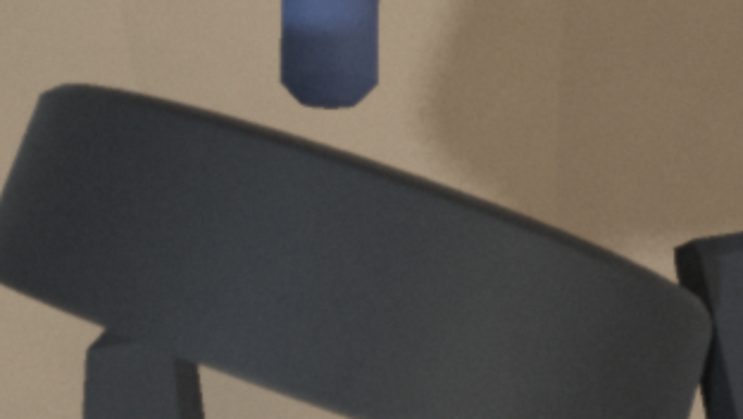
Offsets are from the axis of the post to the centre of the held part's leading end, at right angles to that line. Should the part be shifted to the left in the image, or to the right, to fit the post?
It should be shifted to the left.
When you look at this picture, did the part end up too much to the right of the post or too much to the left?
right
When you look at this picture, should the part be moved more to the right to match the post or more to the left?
left
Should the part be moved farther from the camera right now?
Yes
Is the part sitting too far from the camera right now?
No
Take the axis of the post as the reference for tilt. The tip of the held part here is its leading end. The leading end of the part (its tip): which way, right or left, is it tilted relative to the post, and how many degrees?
Right, 18°
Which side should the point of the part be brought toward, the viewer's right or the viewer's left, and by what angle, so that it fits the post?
The viewer's left, 18°
